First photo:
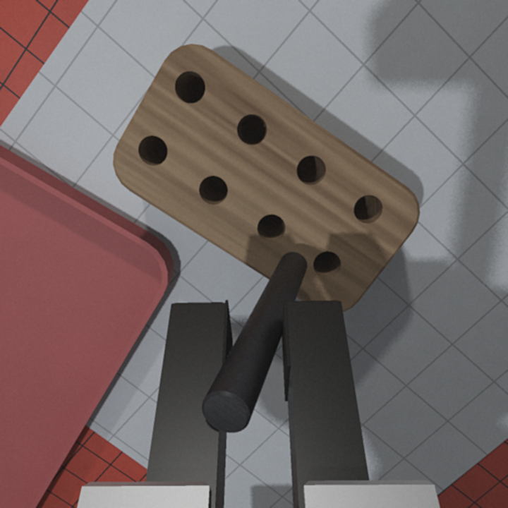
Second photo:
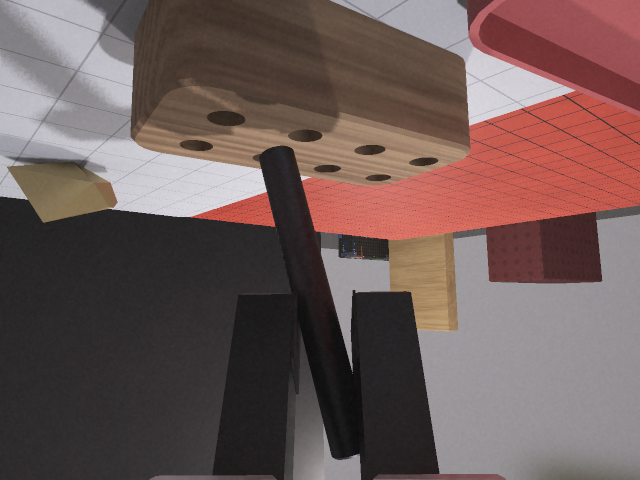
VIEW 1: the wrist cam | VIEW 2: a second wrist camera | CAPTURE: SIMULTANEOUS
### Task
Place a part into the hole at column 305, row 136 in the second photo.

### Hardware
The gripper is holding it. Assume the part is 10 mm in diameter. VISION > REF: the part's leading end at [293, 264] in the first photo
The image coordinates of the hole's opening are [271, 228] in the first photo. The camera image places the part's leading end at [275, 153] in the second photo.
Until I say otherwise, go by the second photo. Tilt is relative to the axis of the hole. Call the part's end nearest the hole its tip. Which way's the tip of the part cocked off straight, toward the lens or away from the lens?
Away

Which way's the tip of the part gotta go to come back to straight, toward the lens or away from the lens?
Toward

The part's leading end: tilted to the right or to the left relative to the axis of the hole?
Left

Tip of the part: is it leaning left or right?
Left.

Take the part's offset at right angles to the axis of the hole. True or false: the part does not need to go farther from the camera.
False

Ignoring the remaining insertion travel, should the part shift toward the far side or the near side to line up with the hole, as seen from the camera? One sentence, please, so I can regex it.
It should shift toward the far side.

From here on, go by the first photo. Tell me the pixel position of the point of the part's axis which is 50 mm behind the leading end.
[260, 335]

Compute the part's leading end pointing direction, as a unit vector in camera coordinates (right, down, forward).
[0.25, -0.34, 0.91]

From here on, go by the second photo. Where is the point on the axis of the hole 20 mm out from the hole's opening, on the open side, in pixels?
[305, 199]

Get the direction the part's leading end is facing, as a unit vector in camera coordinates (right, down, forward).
[-0.25, -0.94, 0.21]

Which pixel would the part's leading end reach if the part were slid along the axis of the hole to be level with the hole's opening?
[275, 122]

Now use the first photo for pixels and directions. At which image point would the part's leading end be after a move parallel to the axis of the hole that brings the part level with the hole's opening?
[291, 257]
